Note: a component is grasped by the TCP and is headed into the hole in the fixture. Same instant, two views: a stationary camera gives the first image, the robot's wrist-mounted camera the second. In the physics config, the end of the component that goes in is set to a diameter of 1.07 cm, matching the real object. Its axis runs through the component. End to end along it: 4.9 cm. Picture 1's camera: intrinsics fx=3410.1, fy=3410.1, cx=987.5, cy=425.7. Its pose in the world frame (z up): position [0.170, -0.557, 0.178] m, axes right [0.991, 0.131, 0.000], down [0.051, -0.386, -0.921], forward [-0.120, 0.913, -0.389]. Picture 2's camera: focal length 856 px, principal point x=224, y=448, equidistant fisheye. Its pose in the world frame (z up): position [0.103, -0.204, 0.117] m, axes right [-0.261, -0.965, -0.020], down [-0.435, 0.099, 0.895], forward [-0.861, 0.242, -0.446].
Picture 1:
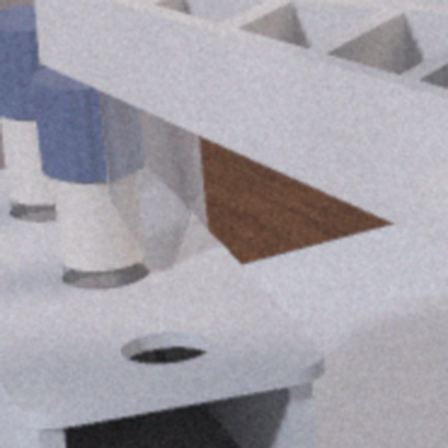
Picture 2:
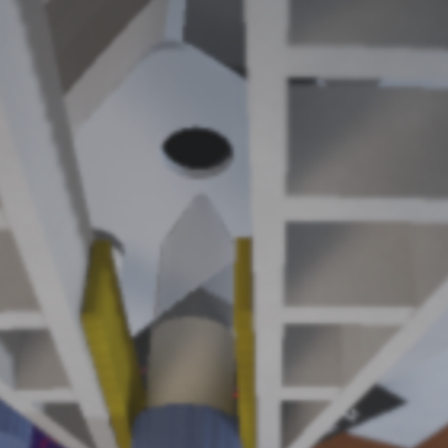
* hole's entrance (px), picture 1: x=166, y=347
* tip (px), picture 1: x=162, y=267
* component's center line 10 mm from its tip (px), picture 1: x=154, y=191
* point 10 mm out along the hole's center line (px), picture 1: x=159, y=273
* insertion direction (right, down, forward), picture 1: [0.00, 0.92, 0.39]
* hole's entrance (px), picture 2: x=197, y=153
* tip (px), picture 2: x=202, y=200
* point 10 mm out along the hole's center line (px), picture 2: x=194, y=200
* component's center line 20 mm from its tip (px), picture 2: x=194, y=314
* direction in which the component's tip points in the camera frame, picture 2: [0.04, -0.90, 0.43]
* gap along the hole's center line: 1.1 cm
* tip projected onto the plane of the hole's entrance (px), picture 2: x=205, y=146
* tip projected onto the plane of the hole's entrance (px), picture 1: x=170, y=352

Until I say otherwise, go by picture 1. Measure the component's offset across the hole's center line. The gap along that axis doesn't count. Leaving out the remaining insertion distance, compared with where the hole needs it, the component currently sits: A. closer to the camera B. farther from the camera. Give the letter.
A

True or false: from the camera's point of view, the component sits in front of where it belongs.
True

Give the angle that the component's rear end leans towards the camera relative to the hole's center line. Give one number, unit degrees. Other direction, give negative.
-1
